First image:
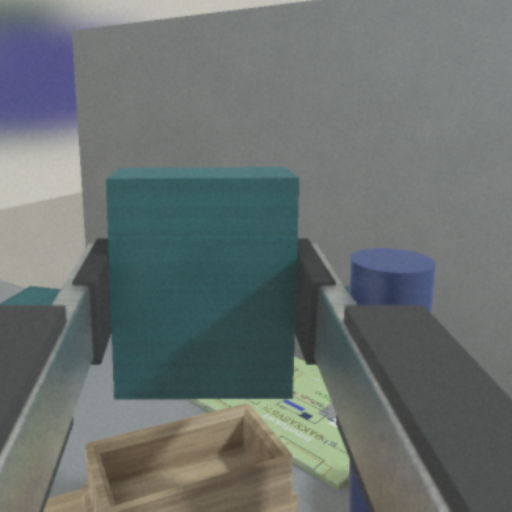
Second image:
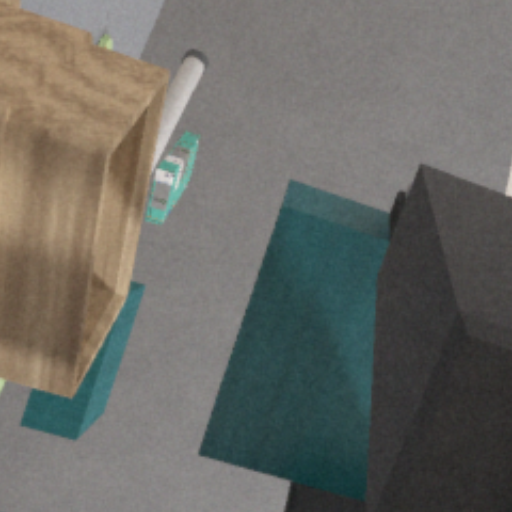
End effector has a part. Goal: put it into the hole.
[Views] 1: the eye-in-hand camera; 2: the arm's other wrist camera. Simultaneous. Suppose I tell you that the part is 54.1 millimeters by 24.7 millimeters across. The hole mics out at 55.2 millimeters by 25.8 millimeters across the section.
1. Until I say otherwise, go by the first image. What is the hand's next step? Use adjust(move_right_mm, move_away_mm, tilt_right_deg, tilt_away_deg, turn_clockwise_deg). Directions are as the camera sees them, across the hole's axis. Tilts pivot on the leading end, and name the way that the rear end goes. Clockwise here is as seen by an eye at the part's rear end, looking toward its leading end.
adjust(-6.0, 3.5, -1, -1, -21)

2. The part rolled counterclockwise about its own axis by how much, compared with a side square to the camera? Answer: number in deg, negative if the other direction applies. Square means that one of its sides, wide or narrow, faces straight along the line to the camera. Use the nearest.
0.5
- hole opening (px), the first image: [186, 450]
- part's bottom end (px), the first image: [203, 378]
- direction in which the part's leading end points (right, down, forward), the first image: [0.01, 0.98, 0.18]
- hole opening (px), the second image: [119, 238]
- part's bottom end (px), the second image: [245, 312]
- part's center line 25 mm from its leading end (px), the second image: [359, 347]
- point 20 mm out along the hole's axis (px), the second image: [214, 267]
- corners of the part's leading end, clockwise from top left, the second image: [290, 179], [282, 205], [197, 455], [216, 397]
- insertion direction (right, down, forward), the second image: [-0.94, -0.31, -0.13]
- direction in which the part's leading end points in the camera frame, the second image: [-0.94, -0.32, -0.15]
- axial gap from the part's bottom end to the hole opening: 28.8 mm
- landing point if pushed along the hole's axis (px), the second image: [107, 270]
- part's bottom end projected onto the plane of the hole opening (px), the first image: [204, 457]

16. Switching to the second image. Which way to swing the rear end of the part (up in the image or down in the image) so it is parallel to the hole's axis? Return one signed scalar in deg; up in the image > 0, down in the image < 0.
0.5
